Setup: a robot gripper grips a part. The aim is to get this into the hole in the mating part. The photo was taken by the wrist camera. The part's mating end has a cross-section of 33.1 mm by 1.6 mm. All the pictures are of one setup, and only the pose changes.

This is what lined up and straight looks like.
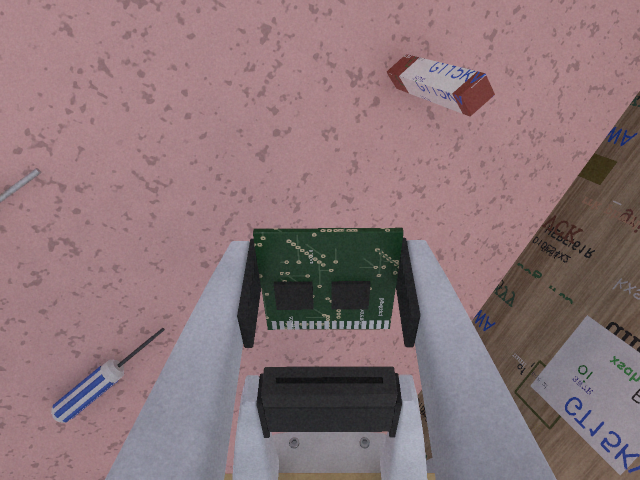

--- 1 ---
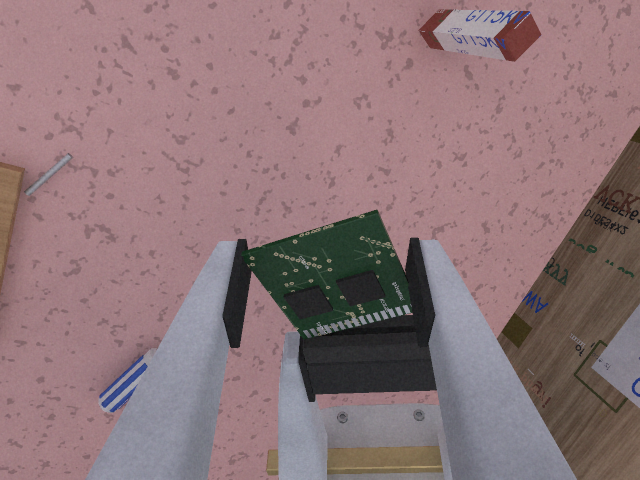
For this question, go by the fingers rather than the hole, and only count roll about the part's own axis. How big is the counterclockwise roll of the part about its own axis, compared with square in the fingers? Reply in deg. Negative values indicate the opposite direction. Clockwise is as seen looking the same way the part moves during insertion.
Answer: 0

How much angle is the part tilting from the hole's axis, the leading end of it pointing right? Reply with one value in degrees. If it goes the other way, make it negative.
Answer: 17
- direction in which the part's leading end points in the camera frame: [0.38, 0.68, 0.63]

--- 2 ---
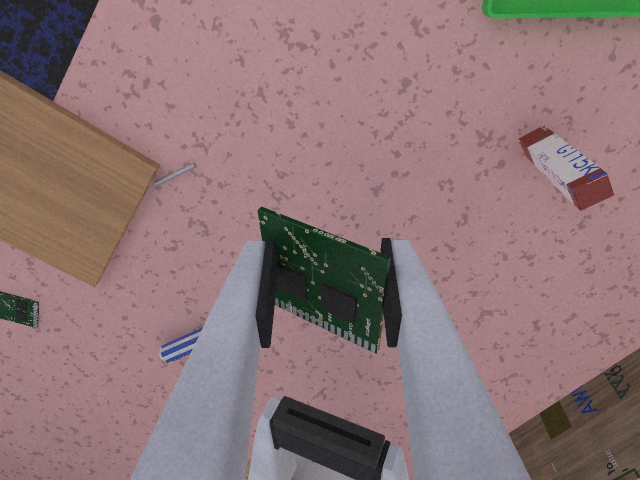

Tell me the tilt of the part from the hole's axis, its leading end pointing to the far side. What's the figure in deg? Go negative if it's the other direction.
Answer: 1

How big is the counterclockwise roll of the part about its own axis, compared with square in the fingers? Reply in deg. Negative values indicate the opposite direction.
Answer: -30

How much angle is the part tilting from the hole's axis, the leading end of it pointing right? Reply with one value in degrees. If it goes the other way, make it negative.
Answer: 0
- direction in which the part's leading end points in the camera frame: [0.01, 0.71, 0.70]

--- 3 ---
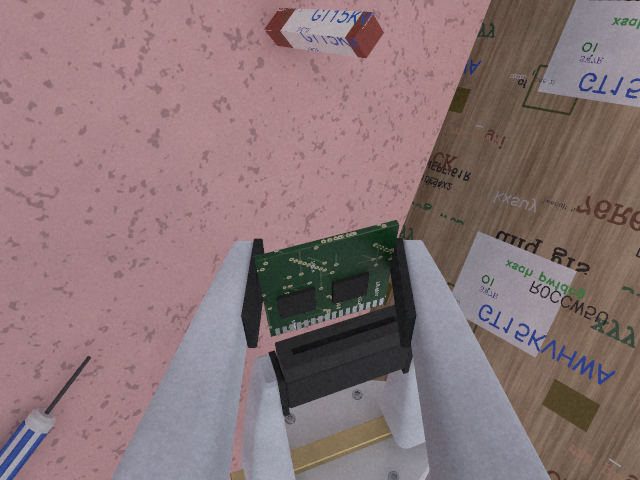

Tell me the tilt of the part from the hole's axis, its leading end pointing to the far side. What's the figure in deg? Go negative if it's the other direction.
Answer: 6

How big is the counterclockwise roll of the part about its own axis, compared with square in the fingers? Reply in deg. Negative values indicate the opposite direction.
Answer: 18

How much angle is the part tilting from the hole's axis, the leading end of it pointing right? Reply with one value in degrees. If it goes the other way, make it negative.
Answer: 0
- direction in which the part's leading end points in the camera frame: [0.01, 0.61, 0.79]

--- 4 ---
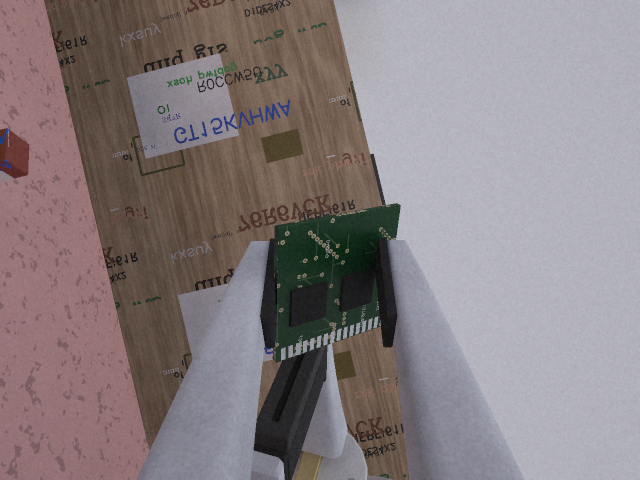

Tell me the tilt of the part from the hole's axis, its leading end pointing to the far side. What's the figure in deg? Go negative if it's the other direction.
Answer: -11

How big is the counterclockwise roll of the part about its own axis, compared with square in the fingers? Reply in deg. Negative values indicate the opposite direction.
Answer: 32

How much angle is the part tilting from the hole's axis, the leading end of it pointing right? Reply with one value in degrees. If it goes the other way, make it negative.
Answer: -3
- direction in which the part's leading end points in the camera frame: [-0.06, 0.90, 0.43]

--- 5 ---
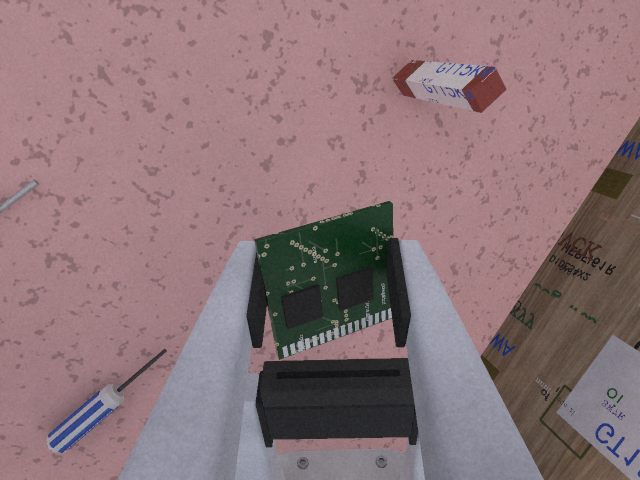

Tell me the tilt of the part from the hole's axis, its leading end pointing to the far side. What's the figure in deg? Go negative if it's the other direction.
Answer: -6

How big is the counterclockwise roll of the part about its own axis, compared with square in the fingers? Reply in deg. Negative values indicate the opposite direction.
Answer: 23

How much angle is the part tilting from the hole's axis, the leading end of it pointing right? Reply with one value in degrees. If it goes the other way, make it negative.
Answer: 2
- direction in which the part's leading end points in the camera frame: [0.08, 0.84, 0.54]

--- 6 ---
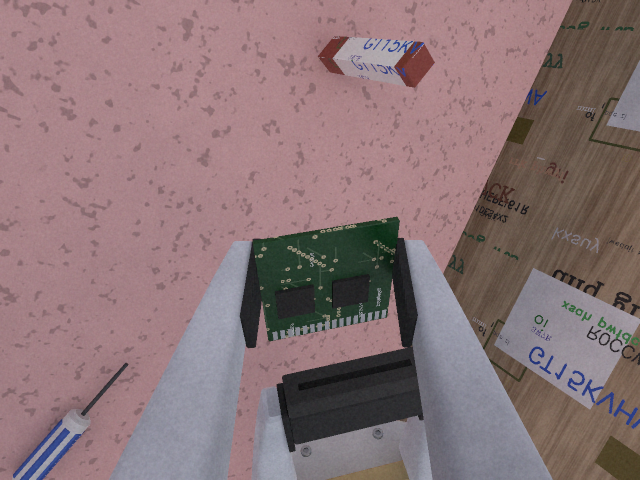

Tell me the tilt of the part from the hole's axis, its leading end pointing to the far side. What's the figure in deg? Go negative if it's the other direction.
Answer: 0

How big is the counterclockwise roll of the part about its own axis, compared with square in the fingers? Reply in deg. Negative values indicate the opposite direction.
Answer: 14

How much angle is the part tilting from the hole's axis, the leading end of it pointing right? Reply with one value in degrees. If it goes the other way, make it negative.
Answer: -2
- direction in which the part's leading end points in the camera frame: [0.01, 0.73, 0.68]

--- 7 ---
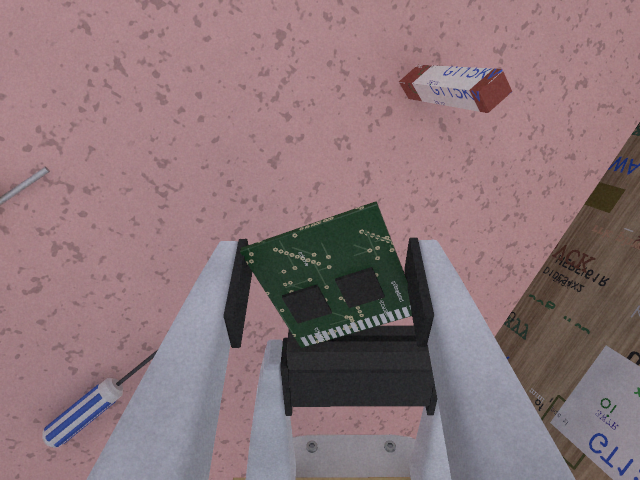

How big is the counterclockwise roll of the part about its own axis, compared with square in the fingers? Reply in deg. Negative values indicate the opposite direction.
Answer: 1

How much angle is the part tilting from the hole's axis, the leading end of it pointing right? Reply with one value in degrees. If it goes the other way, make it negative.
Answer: 21
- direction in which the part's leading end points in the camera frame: [0.37, 0.75, 0.55]
